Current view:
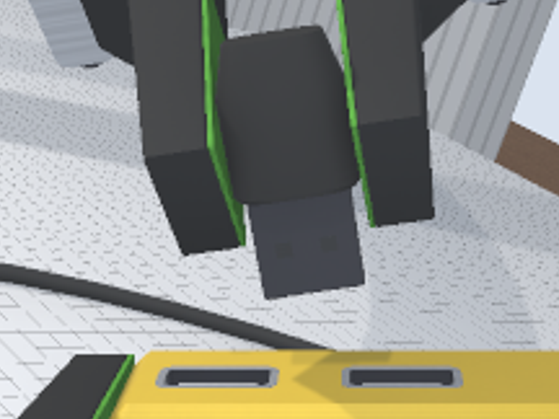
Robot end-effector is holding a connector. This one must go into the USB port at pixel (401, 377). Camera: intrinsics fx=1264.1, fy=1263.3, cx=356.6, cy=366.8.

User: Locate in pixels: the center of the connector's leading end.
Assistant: (315, 287)
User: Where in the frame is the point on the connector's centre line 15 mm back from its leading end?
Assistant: (293, 164)
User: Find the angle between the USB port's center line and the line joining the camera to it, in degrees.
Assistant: 69
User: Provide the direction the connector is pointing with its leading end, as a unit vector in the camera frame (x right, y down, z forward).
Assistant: [0.15, 0.92, 0.37]
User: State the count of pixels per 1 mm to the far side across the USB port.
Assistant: 3.0
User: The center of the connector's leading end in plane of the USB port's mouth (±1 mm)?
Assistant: No
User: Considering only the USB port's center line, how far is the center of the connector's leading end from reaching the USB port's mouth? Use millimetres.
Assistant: 11.5 mm
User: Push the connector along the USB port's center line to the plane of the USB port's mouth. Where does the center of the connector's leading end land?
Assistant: (316, 377)
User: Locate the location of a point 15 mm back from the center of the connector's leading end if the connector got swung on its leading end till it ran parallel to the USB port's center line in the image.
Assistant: (313, 162)
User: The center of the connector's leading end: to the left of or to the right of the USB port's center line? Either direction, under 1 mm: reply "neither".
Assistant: Left
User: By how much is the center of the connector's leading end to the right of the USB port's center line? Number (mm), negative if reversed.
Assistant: -10.4
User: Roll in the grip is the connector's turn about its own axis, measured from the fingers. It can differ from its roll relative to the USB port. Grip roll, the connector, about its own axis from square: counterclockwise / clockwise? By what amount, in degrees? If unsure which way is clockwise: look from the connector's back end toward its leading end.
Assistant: 0°
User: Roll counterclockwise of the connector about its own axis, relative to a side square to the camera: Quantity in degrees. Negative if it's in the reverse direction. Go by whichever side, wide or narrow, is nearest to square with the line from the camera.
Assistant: -5
